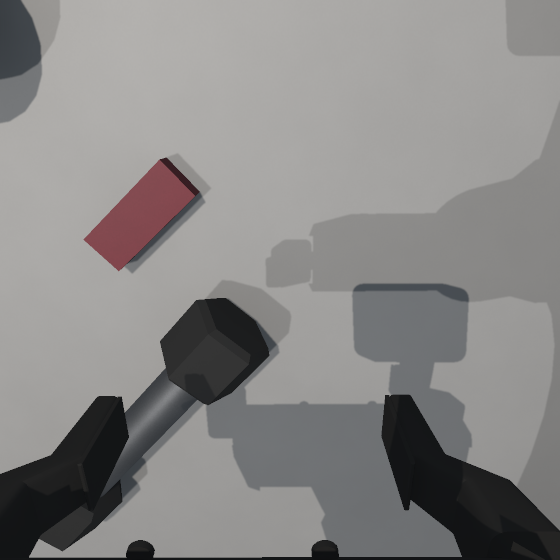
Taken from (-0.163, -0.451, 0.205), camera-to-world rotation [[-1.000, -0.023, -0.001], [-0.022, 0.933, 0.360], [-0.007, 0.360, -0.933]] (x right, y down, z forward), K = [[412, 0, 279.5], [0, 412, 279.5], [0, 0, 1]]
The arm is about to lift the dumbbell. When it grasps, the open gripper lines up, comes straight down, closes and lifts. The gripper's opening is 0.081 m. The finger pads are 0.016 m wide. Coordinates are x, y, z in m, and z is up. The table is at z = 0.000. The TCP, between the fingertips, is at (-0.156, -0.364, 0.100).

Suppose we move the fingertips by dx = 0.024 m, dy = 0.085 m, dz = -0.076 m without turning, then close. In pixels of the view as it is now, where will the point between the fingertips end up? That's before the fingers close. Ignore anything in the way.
(220, 448)

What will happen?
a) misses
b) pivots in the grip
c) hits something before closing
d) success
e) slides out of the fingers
c
